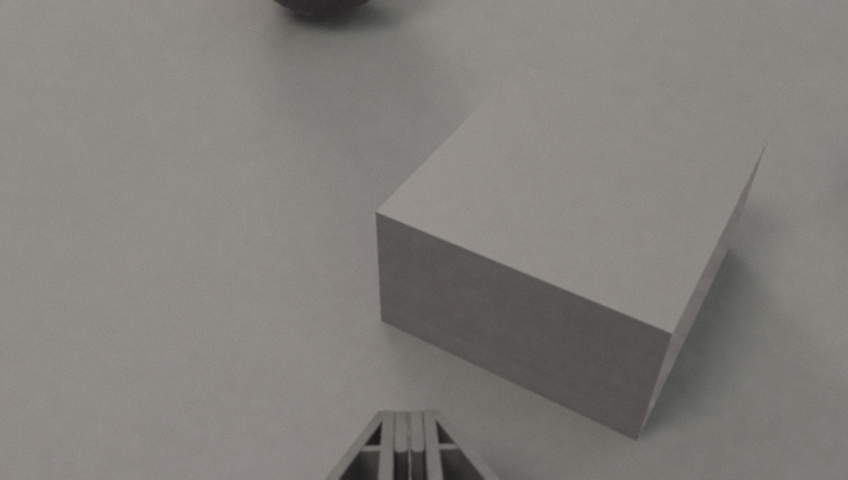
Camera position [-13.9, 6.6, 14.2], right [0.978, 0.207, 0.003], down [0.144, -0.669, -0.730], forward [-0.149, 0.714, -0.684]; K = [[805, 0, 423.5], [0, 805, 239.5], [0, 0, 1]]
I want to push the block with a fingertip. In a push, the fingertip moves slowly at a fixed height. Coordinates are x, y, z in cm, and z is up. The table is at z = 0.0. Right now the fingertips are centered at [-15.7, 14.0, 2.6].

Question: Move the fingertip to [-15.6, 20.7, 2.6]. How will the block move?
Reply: It slides, and turns clockwise by about 30° (seen from above).

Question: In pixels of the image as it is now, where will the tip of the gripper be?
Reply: [476, 187]

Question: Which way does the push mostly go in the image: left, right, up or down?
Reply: up

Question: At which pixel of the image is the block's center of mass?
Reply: [572, 231]

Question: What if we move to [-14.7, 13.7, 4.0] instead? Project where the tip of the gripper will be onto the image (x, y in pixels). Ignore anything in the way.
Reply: [467, 408]
